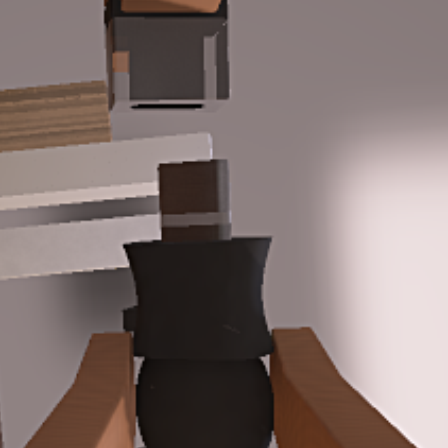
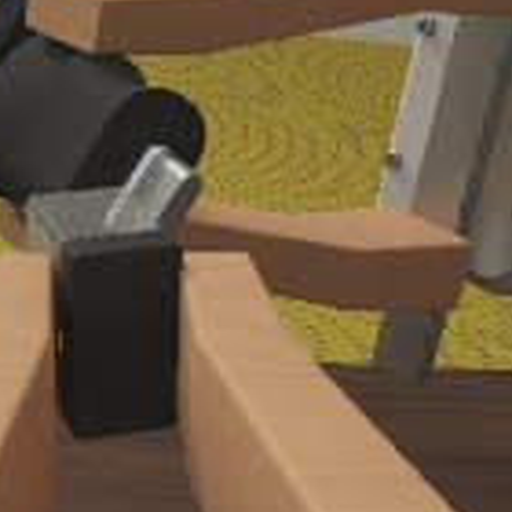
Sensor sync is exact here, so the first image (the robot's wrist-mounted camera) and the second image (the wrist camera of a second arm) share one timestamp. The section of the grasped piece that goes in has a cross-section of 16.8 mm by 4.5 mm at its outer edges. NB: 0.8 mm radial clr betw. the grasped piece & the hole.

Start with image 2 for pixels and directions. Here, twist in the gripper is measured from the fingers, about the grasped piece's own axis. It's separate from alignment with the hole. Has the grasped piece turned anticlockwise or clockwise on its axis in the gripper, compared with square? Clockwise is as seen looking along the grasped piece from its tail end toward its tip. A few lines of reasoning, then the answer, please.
Across its tip, its midline runs from (144, 259) to (197, 177)
Square in the fingers, that would run from (161, 263) to (180, 172)
So it's rolled about 24° anticlockwise
So: anticlockwise

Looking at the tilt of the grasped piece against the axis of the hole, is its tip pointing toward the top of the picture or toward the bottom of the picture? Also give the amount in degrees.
down, 2 degrees

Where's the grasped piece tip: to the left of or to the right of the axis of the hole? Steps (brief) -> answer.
Tip at (171, 218), hole at (77, 277)
Gap along the axis ≈ 15.8 mm
Pushed straight in, it lands at (206, 254)
Its miss has a component of 129.6 px to the right
Scale that way ≈ 6.36 px/mm
Offset = 129.6 / 6.36 = 20.4 mm
So: right

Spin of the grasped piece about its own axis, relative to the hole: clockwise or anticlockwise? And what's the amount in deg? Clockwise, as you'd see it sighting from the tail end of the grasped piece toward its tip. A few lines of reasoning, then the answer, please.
Across its tip, its midline runs from (144, 259) to (197, 177)
Matched to the hole, that would run from (169, 263) to (172, 172)
So it's rolled about 35° anticlockwise
So: anticlockwise, 35 degrees

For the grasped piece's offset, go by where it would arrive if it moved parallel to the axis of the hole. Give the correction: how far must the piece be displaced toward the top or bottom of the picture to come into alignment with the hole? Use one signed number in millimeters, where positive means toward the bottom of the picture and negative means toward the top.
+1.5 mm

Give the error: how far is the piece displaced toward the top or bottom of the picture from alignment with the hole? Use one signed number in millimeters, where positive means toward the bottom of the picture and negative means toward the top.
-1.5 mm

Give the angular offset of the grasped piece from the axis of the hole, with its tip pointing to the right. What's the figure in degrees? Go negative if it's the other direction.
5

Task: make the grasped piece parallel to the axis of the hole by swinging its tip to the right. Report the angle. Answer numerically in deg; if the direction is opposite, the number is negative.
-5
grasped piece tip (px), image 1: (192, 161)
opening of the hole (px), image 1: (167, 106)
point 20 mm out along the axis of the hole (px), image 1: (170, 191)
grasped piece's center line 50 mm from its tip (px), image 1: (202, 382)
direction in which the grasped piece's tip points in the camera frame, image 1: [-0.06, -0.97, -0.23]
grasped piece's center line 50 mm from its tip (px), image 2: (60, 123)
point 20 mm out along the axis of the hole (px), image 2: (42, 231)
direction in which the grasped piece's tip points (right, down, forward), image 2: [0.37, 0.42, -0.83]
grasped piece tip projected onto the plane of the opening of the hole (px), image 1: (190, 87)

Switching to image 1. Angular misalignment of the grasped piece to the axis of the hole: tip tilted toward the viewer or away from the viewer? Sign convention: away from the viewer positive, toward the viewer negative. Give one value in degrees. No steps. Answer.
-5
